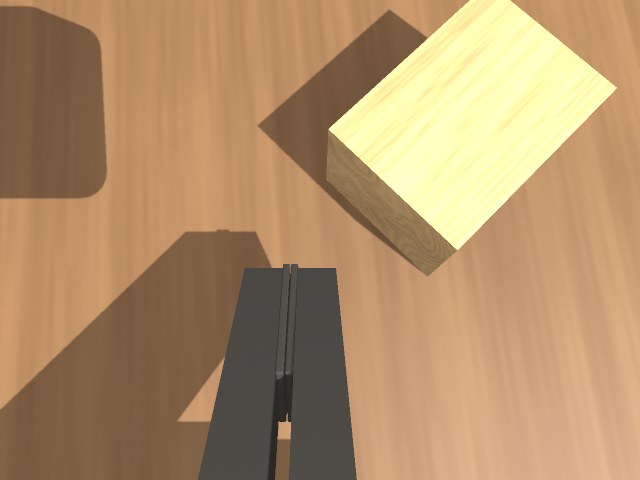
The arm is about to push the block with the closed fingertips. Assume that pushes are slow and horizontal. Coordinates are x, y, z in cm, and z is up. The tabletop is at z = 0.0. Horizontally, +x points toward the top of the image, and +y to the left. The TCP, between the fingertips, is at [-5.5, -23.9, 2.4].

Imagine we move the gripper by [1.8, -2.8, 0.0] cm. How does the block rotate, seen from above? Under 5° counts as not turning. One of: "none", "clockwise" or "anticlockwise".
anticlockwise

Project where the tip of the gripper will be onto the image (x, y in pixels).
[433, 196]

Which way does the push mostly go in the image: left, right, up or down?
right

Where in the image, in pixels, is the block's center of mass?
[456, 138]

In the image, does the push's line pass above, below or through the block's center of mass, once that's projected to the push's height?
Below it
